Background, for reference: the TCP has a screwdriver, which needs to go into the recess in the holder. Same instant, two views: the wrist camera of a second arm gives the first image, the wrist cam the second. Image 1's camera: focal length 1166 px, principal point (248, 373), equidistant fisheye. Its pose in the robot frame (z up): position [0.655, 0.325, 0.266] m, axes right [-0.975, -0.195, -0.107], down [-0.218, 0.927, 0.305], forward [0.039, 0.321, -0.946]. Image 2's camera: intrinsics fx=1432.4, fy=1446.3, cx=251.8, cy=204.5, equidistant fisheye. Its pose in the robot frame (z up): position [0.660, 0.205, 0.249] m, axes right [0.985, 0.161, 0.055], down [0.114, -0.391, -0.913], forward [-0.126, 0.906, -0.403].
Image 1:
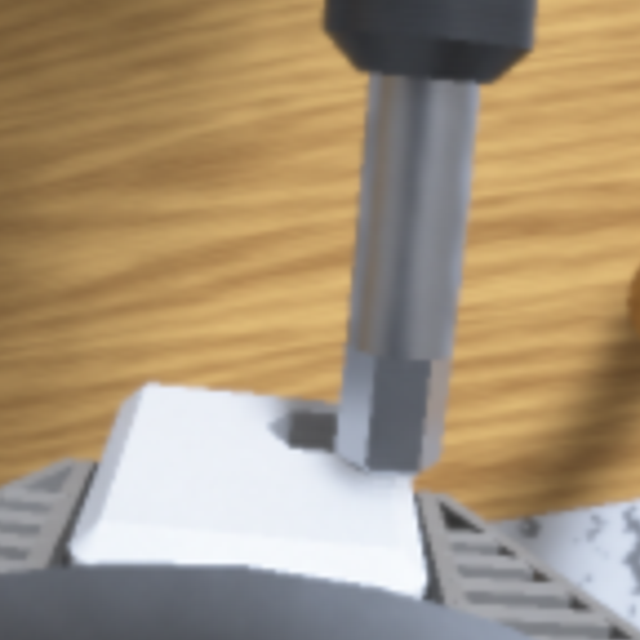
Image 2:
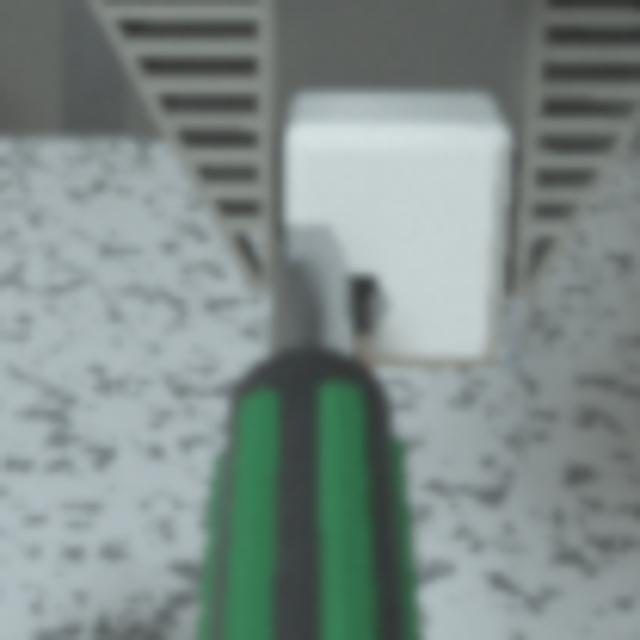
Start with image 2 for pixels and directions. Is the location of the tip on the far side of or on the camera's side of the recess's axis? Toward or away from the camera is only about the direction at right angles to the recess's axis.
Camera's side
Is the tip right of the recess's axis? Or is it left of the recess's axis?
Left
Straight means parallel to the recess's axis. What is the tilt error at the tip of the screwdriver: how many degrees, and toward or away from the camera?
7° toward the camera
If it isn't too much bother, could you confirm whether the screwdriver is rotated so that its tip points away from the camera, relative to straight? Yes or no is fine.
No
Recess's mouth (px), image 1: (318, 431)
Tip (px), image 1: (387, 462)
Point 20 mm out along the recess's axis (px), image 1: (342, 216)
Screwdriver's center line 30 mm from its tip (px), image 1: (422, 100)
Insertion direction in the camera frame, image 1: [-0.08, 0.93, 0.37]
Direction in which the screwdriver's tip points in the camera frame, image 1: [-0.07, 0.96, 0.26]
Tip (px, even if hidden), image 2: (308, 249)
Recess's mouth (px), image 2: (353, 304)
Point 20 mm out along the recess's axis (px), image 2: (356, 379)
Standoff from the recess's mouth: 1 mm
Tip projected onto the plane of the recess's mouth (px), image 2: (308, 244)
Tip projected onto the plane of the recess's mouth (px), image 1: (385, 475)
